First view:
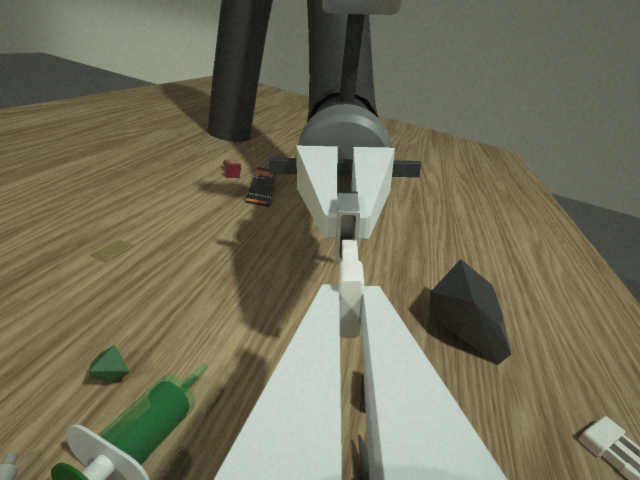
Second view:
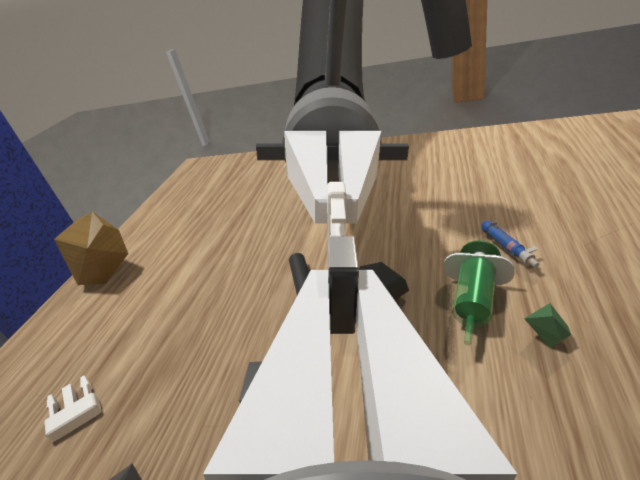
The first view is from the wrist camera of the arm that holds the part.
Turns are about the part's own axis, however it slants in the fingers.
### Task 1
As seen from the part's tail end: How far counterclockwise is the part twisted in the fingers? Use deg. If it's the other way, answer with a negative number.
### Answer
0

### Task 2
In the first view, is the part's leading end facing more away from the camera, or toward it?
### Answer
Away

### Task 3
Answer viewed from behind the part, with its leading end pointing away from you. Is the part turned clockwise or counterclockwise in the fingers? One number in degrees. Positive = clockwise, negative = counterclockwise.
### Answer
0
